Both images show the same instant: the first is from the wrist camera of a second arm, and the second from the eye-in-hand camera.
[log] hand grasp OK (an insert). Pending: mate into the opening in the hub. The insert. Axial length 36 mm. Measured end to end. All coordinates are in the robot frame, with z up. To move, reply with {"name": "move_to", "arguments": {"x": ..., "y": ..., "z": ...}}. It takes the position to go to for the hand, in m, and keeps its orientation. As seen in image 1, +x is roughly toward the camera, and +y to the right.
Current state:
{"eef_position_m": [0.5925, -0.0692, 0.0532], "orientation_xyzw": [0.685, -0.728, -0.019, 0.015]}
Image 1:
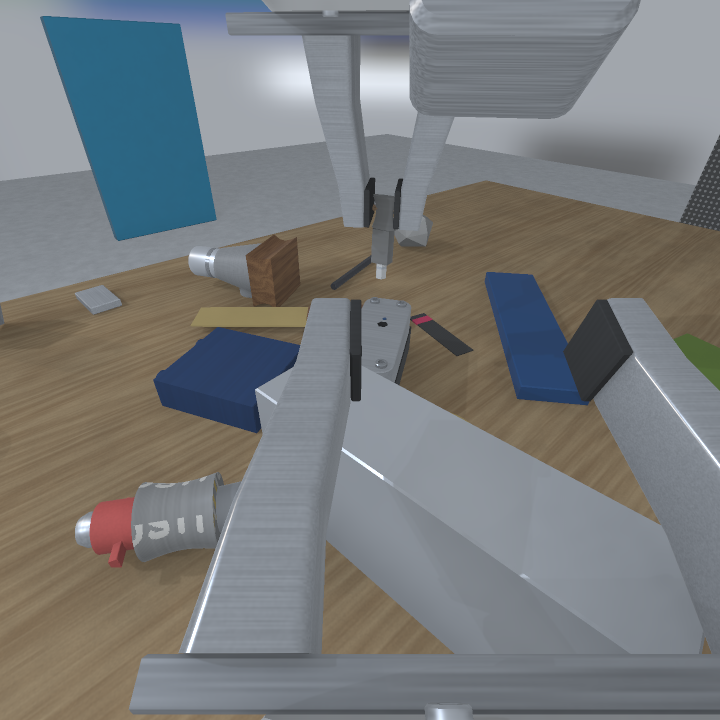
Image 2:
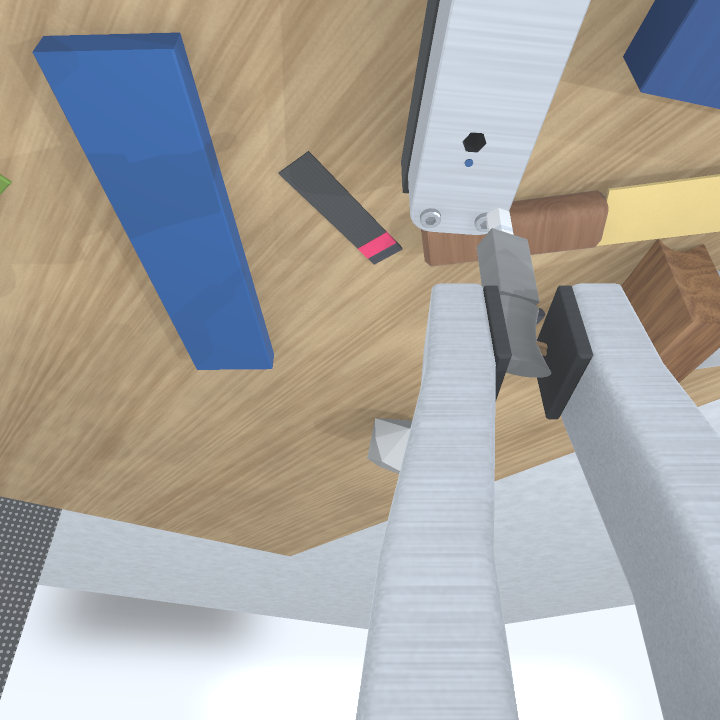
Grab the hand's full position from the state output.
[0.5925, -0.0692, 0.0532]
